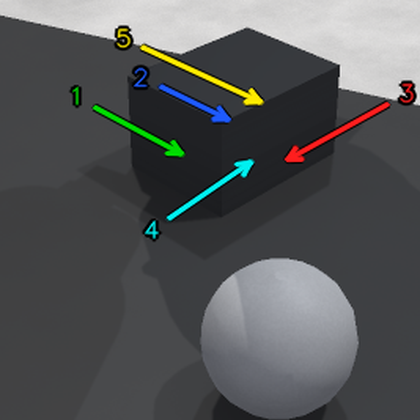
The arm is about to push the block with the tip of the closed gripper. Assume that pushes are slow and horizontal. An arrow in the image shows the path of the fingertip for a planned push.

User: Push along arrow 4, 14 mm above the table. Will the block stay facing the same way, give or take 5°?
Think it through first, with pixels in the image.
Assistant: The push goes from (169, 218) to (250, 162).
In the image, it goes mostly right.
The center of mass is at (235, 116). Projected to the push's height, it's at (235, 127).
The push's line passes below the center of mass.
Pushing right, below the center of mass, turns it counterclockwise.
Answer: No
